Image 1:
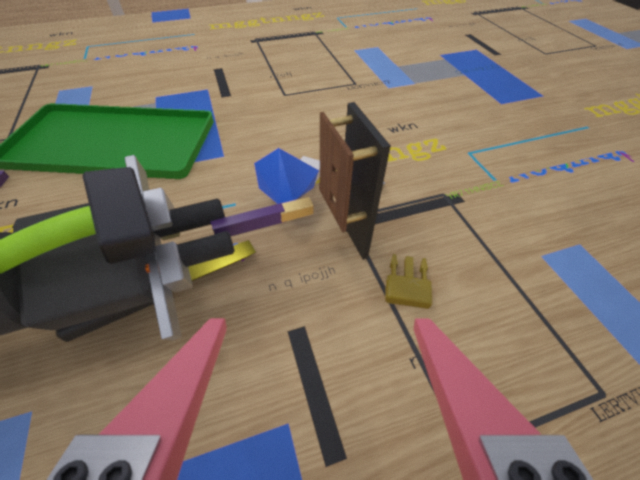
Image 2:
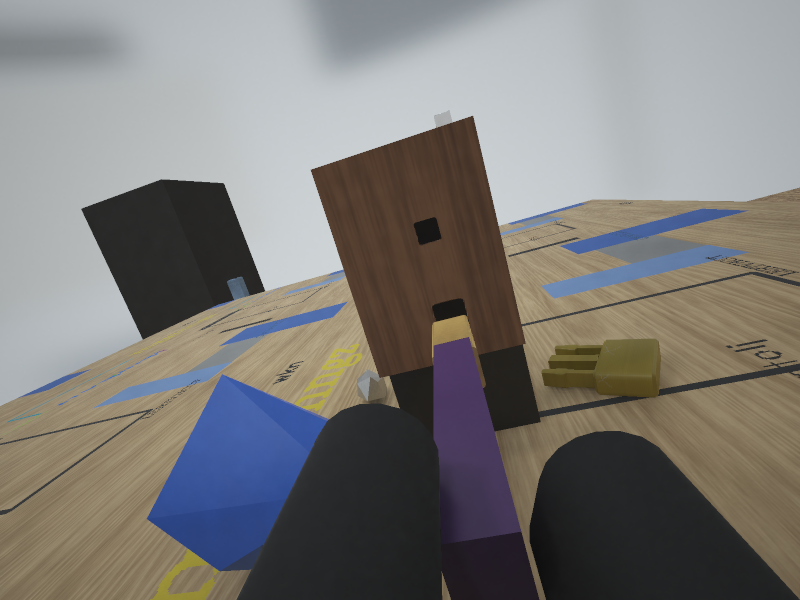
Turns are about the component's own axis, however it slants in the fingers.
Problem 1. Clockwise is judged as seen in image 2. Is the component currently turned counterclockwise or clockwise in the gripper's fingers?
counterclockwise

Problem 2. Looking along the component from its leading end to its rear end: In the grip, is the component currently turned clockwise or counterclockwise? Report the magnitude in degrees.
clockwise, 21°
